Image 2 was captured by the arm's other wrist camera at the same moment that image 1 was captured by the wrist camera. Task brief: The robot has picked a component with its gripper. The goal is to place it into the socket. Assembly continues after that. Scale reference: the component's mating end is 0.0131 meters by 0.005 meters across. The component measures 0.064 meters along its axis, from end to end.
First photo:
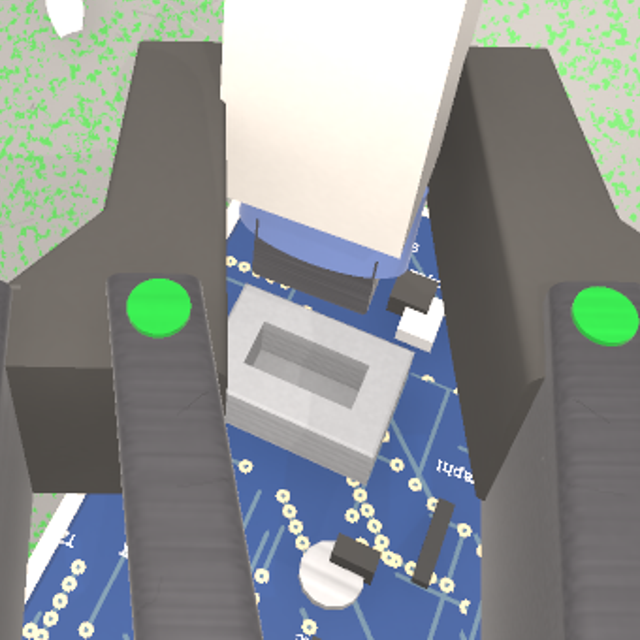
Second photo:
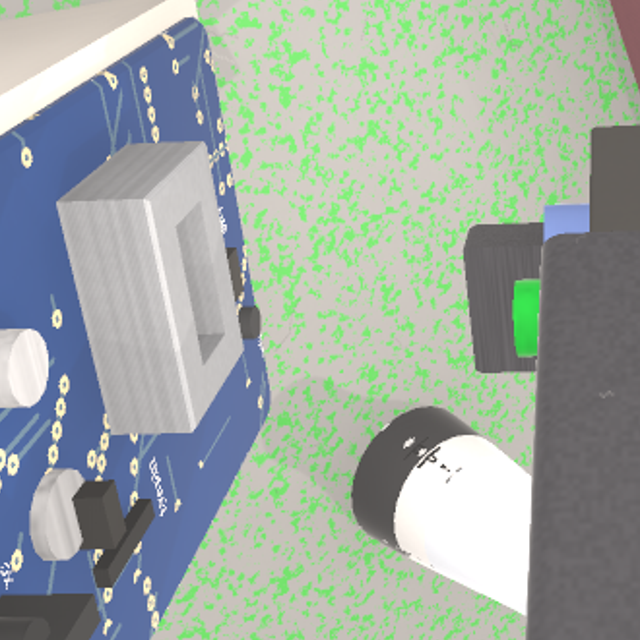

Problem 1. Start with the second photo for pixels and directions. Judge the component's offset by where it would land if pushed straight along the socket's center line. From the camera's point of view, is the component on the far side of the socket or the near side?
The near side
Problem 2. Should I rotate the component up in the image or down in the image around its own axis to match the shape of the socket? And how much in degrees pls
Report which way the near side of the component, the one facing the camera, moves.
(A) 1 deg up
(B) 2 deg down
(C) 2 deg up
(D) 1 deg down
C
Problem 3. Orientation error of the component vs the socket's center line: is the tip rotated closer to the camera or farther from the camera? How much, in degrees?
0 deg
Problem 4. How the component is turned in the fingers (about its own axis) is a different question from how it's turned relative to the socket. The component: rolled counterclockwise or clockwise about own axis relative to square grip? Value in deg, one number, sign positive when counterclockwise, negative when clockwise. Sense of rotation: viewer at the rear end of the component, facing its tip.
-23
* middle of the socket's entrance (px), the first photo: (306, 364)
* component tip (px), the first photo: (315, 277)
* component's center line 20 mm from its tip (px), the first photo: (334, 163)
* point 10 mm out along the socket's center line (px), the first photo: (313, 324)
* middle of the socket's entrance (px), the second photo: (201, 283)
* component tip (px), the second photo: (472, 299)
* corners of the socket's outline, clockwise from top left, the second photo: (200, 200), (225, 333), (203, 366), (175, 226)
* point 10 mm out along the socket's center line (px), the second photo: (301, 279)
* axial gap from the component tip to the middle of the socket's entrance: 28 mm
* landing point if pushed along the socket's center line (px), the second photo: (185, 308)
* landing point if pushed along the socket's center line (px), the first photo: (295, 396)
